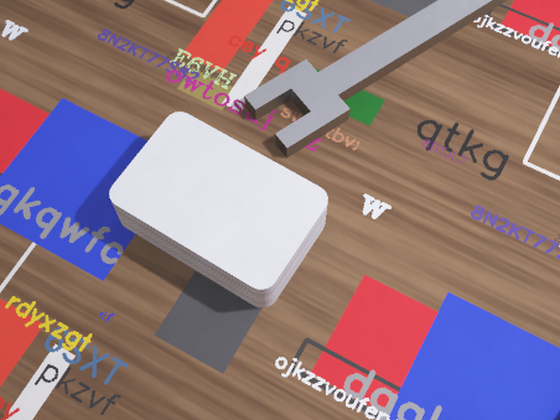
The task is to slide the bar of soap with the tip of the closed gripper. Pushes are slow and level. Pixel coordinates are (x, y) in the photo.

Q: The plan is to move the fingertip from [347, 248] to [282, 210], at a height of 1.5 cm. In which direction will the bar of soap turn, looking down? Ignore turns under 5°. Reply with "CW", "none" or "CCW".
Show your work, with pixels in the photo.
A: In the photo, it goes mostly left.
The center of mass is at [220, 208].
The push's line passes above the center of mass.
Pushing left, above the center of mass, turns it counterclockwise.
Answer: CCW
